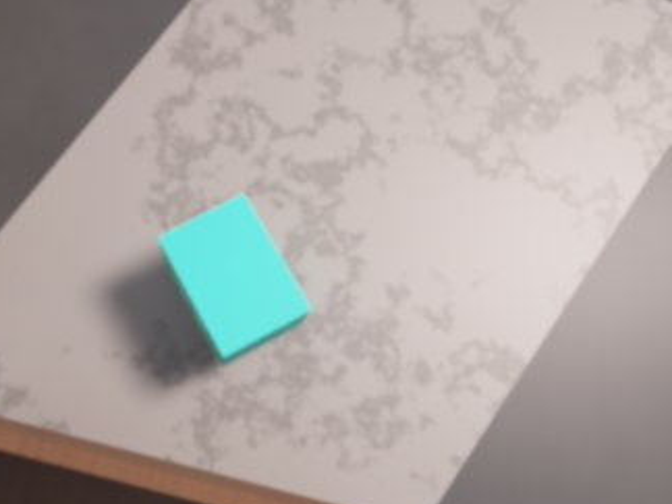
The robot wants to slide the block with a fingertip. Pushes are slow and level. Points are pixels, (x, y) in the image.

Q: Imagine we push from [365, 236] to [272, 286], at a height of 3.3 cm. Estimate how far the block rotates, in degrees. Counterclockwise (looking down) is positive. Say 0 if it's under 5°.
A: -28

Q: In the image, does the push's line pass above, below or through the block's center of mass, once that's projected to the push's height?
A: Below it

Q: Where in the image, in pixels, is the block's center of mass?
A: [232, 284]

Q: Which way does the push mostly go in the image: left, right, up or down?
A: left
